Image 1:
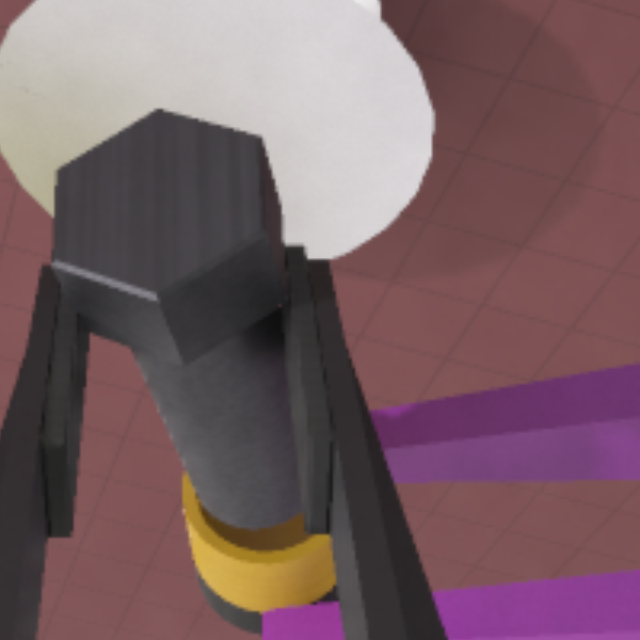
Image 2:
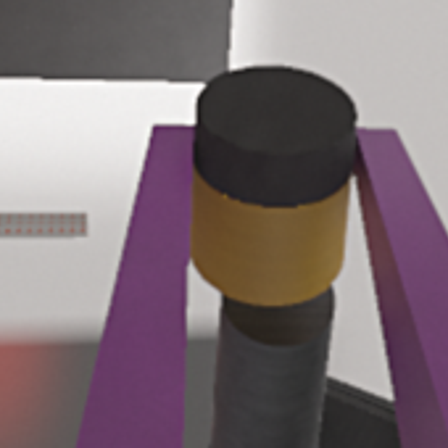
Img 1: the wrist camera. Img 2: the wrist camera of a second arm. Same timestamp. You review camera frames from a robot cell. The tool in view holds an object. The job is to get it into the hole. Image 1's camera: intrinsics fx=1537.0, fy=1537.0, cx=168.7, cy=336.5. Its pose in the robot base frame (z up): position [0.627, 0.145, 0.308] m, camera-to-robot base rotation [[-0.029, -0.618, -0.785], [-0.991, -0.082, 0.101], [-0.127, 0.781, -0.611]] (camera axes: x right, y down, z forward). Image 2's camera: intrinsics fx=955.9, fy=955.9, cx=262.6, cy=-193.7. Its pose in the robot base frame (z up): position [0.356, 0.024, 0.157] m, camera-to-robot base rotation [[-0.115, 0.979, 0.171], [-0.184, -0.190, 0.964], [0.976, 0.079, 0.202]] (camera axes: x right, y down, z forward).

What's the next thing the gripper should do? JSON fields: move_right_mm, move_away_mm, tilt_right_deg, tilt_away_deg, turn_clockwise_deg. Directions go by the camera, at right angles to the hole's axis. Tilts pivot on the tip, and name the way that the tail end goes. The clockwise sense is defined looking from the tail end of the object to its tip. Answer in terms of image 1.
{"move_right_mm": 0.8, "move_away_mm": 2.4, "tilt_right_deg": 8, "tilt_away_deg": -1, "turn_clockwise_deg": 0}
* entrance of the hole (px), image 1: (266, 486)
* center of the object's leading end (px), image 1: (258, 468)
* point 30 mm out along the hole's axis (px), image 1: (255, 368)
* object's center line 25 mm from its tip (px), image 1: (220, 367)
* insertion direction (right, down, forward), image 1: [0.10, 0.57, 0.82]
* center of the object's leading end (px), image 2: (278, 295)
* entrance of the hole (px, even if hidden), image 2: (266, 246)
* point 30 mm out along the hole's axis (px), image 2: (255, 407)
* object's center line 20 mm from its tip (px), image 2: (269, 386)
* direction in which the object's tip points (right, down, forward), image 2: [0.07, -0.93, -0.37]
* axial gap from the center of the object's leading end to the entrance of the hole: 9.3 mm
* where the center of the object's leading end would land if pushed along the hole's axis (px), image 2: (282, 243)
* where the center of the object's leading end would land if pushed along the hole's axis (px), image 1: (262, 502)
